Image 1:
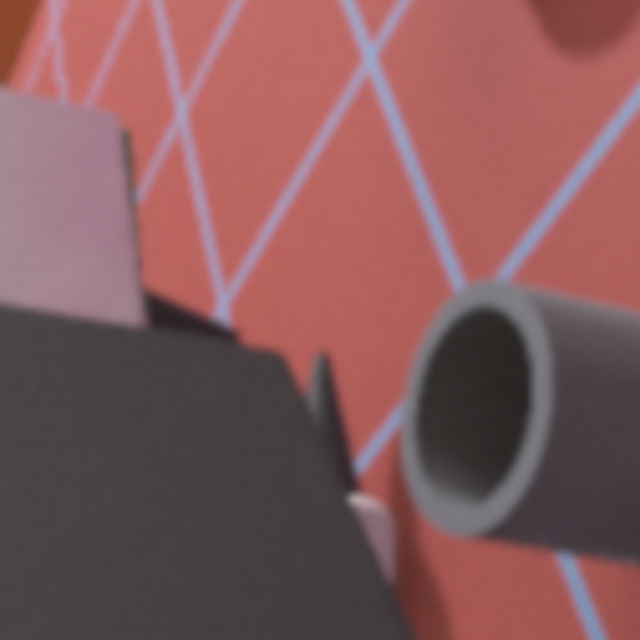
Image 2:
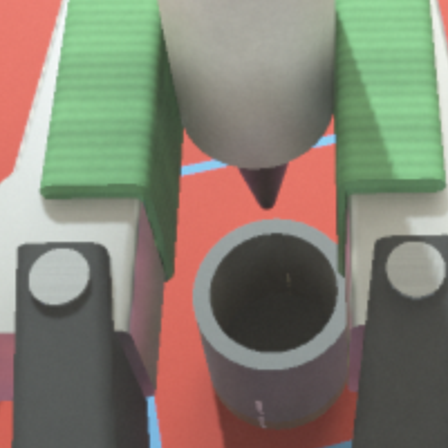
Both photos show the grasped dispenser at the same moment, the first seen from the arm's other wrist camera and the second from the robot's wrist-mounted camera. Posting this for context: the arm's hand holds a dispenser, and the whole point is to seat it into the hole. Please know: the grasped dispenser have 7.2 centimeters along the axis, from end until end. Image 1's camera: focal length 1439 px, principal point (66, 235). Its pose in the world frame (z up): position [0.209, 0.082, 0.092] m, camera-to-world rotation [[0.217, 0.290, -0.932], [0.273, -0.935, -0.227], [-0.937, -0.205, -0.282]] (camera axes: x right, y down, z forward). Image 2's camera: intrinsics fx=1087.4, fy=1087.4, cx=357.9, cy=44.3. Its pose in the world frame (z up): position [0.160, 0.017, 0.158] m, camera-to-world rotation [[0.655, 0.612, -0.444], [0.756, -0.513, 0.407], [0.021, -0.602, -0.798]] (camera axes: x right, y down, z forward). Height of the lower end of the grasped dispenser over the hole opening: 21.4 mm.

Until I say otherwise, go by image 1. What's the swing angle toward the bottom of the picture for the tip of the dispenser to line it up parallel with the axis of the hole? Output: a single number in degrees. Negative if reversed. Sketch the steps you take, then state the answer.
Tip at (236, 342)
10 mm back along its center line: (120, 317)
If it were straight, that would be at (120, 318)
The difference has a component of 0.9 px toward the top of the picture
At about 13.03 px/mm, that's 0.9 / 13.03 = 0.1 mm
Its back end leans asin(0.1 / 10) = 1° that way, so its tip points toward the bottom of the picture
So: -1
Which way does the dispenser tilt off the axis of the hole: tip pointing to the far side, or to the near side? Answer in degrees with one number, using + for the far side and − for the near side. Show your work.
Tip at (236, 342)
10 mm back along its center line: (120, 317)
If it were straight, that would be at (120, 318)
The difference has a component of 0.3 px to the far side
At about 4.24 px/mm, that's 0.3 / 4.24 = 0.1 mm
Its back end leans asin(0.1 / 10) = 1° that way, so its tip points to the near side
So: -1
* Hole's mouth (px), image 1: (470, 405)
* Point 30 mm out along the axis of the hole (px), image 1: (136, 338)
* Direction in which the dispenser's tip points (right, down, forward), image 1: [0.94, 0.21, 0.28]
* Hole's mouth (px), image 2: (273, 291)
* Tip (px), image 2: (266, 202)
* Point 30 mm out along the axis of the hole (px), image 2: (262, 176)
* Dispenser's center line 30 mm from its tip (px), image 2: (252, 46)
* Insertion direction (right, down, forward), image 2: [-0.02, 0.60, 0.80]
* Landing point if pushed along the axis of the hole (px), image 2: (274, 280)
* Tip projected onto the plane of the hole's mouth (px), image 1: (467, 390)
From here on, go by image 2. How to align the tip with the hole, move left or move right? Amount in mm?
Left, 0.2 mm
